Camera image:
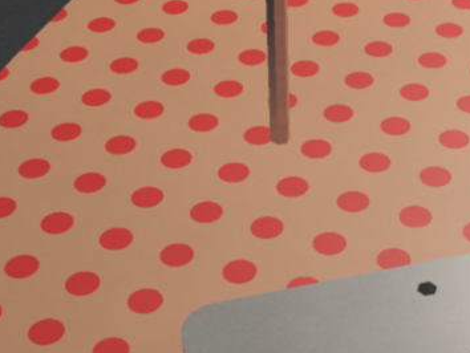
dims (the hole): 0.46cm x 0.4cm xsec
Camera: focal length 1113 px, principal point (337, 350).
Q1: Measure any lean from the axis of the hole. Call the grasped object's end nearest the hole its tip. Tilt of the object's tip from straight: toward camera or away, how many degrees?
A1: Toward, 5°
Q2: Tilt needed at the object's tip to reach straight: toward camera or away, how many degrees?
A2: Away, 5°
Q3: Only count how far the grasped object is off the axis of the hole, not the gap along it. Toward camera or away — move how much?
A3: 5.0 mm toward the camera.
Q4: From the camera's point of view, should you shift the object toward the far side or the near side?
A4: The near side
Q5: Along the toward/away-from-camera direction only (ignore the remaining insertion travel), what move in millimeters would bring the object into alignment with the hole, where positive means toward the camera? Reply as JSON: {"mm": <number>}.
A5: {"mm": 5.0}
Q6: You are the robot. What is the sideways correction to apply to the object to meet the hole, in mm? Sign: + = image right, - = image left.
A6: +29.9 mm
